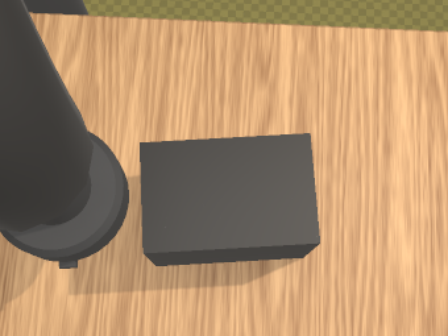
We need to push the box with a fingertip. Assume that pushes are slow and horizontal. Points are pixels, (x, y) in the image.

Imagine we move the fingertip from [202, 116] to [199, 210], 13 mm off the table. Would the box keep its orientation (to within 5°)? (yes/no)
no
